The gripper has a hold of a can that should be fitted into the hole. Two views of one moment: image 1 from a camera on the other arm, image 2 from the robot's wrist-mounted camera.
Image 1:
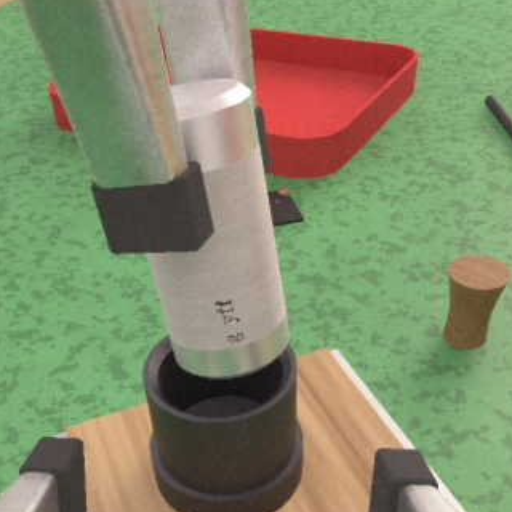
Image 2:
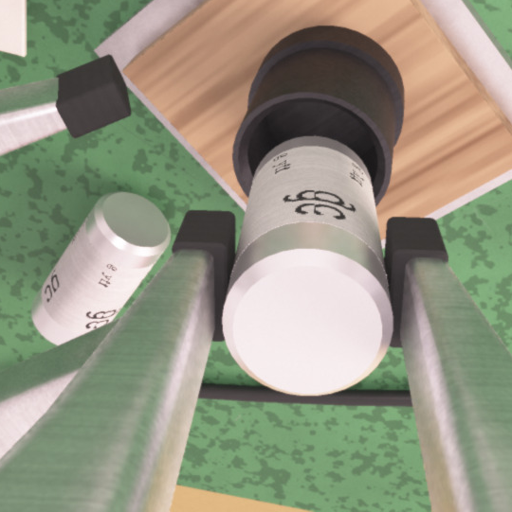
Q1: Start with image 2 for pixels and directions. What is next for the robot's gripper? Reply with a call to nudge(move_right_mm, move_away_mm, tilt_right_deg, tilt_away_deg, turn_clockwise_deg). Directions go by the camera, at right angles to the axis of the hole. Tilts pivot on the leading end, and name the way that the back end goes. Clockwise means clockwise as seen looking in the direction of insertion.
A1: nudge(-1.7, -3.4, -5, 11, 0)
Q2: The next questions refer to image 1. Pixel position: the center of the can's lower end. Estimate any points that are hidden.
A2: (233, 350)
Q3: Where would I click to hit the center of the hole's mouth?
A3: (219, 366)
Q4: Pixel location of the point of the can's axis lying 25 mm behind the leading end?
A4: (213, 258)
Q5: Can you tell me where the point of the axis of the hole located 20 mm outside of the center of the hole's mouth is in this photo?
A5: (213, 302)
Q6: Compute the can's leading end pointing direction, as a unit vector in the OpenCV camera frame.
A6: [0.19, 0.82, 0.54]
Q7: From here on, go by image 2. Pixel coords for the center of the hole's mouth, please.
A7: (310, 164)
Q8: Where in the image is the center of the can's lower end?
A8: (312, 189)
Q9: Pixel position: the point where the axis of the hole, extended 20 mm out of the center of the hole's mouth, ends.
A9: (298, 210)
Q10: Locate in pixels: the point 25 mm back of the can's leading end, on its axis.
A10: (310, 235)
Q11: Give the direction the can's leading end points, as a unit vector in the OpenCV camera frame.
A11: [0.02, -0.34, 0.94]
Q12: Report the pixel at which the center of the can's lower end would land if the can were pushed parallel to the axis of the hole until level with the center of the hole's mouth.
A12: (314, 178)
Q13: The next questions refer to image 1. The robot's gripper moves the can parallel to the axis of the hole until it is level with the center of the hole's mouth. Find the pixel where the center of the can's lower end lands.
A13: (234, 366)
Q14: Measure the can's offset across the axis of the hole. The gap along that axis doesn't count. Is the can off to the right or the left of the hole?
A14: It's off to the right.
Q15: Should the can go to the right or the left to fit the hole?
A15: It should go to the left.
